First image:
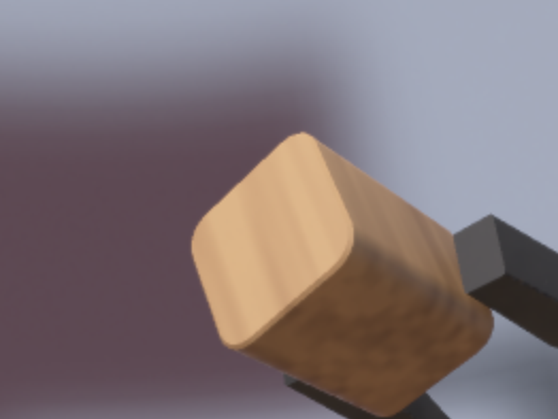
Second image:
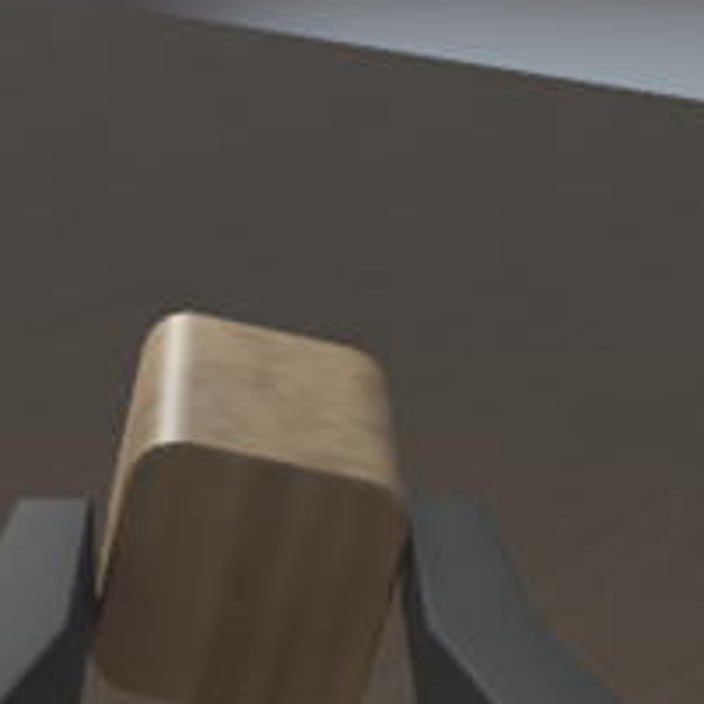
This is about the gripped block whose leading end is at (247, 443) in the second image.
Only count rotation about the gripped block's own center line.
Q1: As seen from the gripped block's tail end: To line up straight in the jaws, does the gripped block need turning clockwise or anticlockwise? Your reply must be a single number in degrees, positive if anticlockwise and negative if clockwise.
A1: 13
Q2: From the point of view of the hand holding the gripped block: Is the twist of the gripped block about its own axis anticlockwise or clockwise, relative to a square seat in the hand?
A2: clockwise
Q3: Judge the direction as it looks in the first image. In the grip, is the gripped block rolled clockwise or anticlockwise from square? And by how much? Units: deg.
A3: anticlockwise, 13°
